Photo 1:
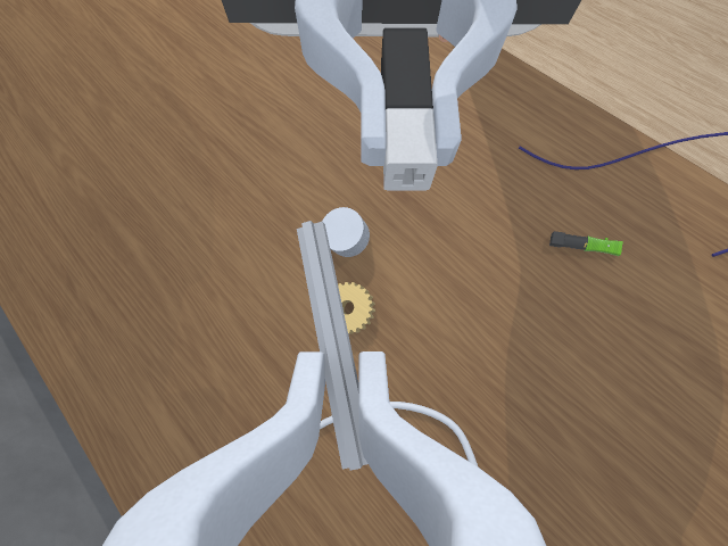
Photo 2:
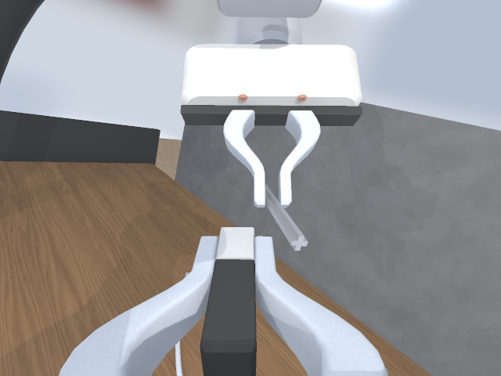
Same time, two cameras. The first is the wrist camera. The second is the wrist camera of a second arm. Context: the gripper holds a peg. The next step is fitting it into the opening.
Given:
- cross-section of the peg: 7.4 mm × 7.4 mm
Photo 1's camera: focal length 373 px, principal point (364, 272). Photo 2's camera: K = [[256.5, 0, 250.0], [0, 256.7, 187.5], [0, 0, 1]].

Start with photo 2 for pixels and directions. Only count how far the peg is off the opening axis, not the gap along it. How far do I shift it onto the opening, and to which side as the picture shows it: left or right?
24.7 mm to the left

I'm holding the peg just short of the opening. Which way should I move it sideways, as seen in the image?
Left.

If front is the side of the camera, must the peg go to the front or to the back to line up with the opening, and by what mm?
To the front, 12.0 mm.

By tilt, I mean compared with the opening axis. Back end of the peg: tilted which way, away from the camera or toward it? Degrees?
Away from the camera, 2°

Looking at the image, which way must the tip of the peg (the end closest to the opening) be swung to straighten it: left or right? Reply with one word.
left
